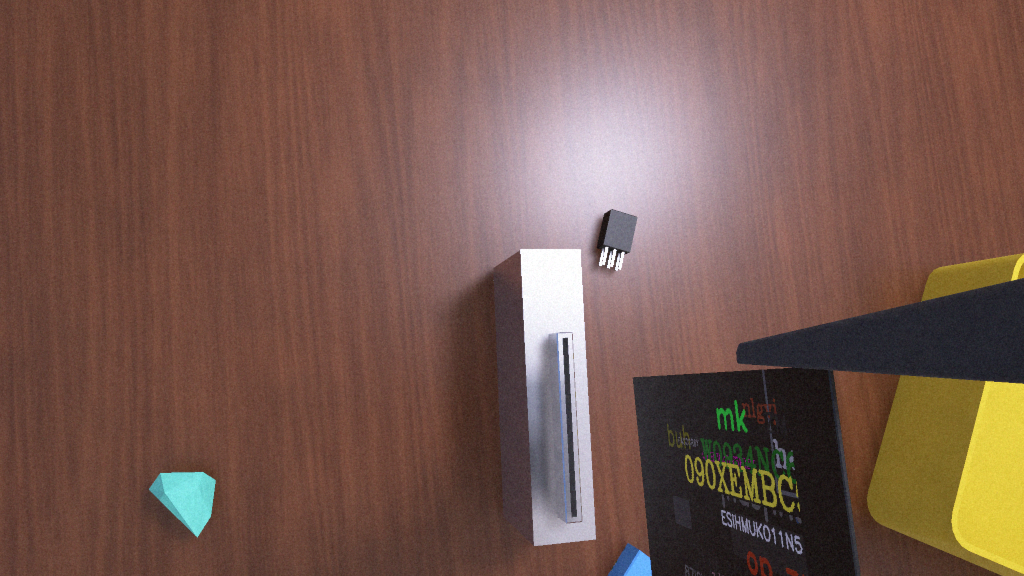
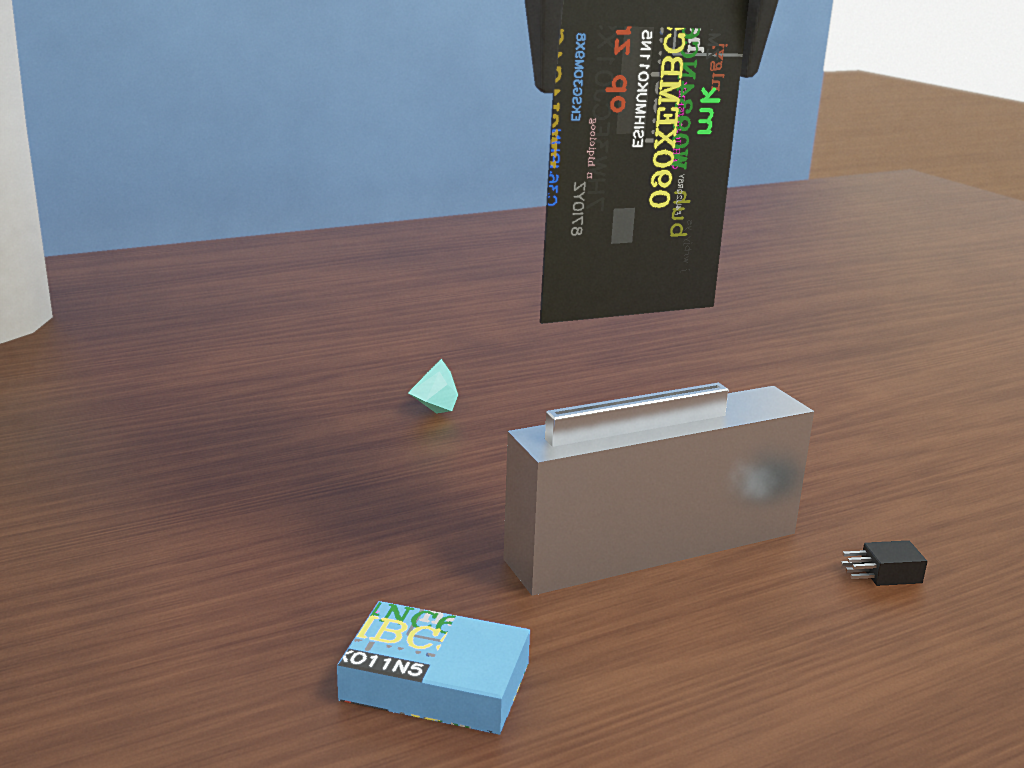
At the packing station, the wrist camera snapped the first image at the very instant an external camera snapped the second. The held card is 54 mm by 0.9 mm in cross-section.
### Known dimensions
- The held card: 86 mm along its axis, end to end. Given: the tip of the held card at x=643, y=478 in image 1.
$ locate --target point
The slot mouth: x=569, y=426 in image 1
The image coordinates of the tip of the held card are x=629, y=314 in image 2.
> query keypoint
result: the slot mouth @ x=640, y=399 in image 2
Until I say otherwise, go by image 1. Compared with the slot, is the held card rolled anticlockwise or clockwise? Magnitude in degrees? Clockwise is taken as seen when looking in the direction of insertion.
anticlockwise, 1°
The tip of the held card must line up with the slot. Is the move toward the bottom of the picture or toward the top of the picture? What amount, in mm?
up, 7.5 mm
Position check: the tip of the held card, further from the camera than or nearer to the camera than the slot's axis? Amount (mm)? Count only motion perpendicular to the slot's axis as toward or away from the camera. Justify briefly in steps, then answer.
Image 1: tip at x=643, y=478, slot at x=569, y=426
Image 2: tip at x=629, y=314, slot at x=640, y=399
Let g be the gap along the axis, d the offset away from image 1's camera, and s the offset downward in image 1
s ≈ 7.5 mm
In image 1 it looks 22.5 mm out along the axis: 0.32 g + 0.95 d - 0.05 s = 22.5
In image 2 it looks 22.3 mm out along the axis: 0.91 g - 0.4 d - 0.08 s = 22.3
Solving: g = 31.1 mm, d = 13.6 mm
Final answer: further, 13.6 mm
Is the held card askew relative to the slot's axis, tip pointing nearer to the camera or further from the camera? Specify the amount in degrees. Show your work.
Tip at x=643, y=478
50 mm back along its center line: x=735, y=508
If it were straight, that would be at x=747, y=517
The difference has a component of 13.9 px nearer to the camera
At about 4.57 px/mm, that's 13.9 / 4.57 = 3.0 mm
Its back end leans asin(3.0 / 50) = 3° that way, so its tip points further from the camera
Final answer: further, 3°
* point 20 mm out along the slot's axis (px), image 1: x=591, y=432
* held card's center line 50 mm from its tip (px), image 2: x=646, y=124
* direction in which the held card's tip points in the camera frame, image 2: [-0.05, 0.94, 0.35]
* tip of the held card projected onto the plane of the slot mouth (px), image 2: x=621, y=419
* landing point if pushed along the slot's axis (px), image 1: x=602, y=462
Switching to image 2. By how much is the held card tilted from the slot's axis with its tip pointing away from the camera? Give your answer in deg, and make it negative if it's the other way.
-4
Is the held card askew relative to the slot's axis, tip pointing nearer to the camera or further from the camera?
nearer
